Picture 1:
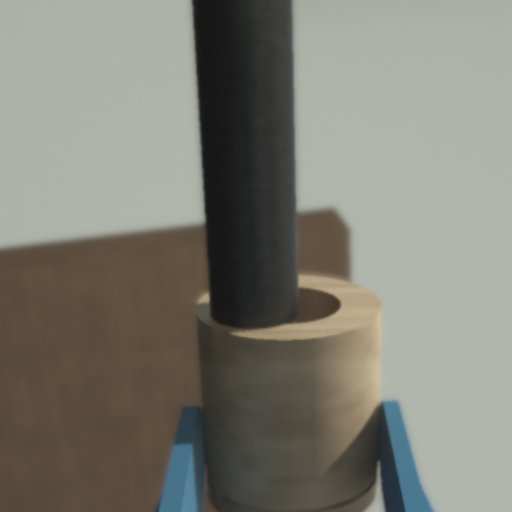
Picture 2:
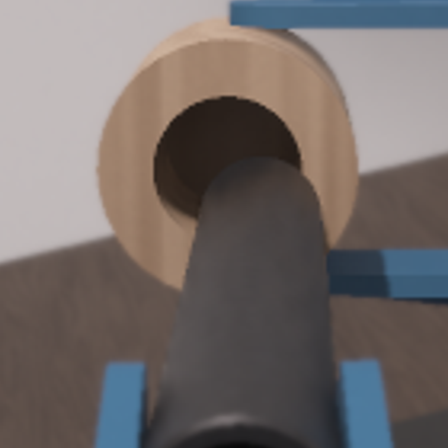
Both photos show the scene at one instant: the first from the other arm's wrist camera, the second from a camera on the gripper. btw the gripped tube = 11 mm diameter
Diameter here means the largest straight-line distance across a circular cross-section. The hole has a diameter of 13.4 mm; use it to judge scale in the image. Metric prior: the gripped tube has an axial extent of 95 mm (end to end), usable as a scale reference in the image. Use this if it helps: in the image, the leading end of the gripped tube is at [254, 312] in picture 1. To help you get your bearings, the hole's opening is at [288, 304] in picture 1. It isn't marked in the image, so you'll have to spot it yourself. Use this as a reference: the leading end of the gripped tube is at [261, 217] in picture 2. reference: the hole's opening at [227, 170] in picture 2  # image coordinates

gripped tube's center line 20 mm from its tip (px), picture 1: [248, 150]
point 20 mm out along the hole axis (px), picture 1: [284, 145]
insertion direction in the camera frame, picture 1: [0.00, 0.90, 0.44]
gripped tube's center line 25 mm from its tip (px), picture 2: [257, 267]
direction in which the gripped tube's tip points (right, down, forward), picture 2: [0.00, -0.20, 0.98]
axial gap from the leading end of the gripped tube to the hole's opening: 0 mm
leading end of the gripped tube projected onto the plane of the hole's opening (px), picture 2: [261, 216]
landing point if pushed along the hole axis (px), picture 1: [254, 313]
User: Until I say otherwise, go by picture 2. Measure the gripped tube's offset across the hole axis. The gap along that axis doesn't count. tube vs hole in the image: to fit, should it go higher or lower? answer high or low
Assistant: high
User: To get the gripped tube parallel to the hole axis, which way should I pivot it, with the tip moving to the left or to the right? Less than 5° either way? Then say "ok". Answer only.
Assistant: ok
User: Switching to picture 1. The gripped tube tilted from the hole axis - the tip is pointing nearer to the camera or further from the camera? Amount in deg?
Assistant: 0°
